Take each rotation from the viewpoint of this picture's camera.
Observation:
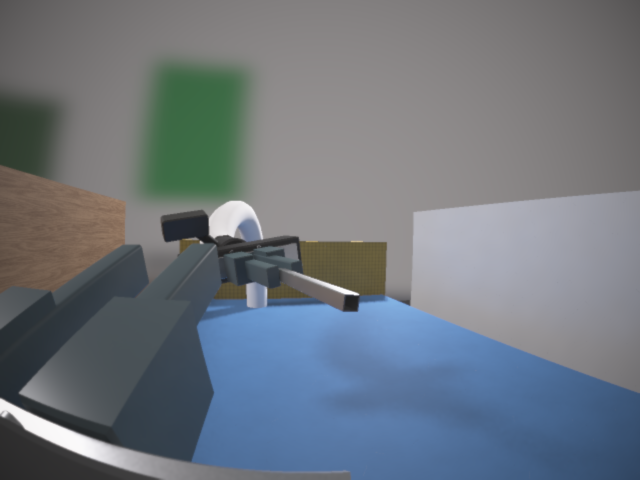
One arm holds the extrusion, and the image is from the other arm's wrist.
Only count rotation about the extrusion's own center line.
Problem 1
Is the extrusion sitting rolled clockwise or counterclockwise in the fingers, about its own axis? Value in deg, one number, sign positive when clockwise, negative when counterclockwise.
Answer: +15
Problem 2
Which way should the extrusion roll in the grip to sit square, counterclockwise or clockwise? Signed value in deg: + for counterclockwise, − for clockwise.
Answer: +15
